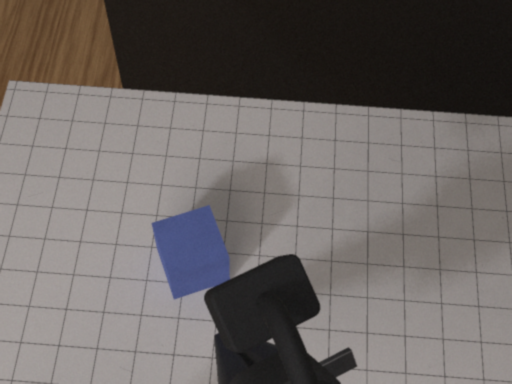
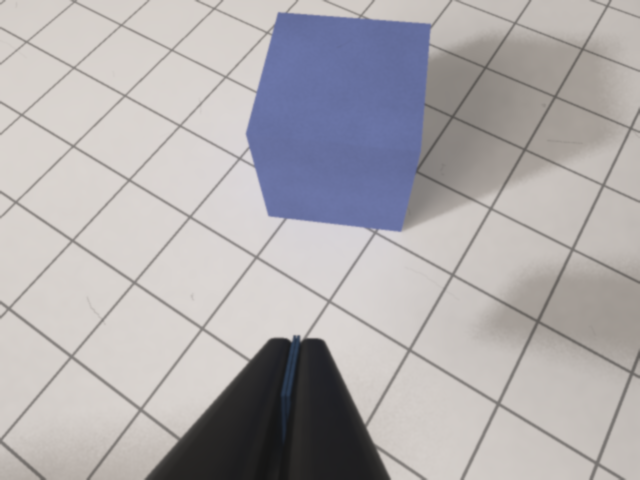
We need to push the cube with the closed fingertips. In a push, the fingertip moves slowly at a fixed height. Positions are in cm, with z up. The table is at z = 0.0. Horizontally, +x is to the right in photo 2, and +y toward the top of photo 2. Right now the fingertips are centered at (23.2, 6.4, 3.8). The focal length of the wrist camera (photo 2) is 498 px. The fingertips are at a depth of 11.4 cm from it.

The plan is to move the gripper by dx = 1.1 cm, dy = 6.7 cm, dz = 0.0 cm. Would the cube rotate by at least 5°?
No
